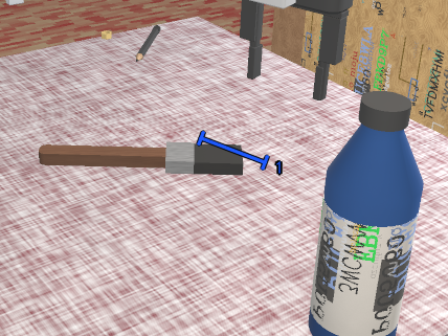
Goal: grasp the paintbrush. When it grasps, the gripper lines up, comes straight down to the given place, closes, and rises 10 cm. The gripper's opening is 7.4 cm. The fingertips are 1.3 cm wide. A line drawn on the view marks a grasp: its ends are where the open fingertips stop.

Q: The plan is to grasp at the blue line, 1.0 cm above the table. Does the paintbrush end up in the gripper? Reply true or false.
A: false
